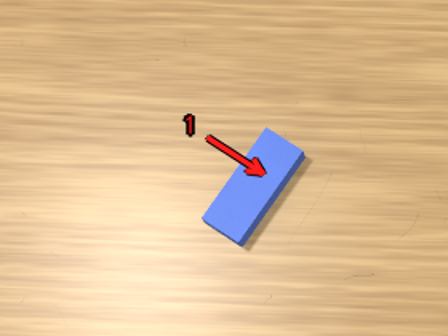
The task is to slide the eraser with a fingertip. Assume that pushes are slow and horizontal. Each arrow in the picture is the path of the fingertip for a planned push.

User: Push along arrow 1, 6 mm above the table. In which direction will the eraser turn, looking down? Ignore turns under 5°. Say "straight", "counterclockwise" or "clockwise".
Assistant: clockwise
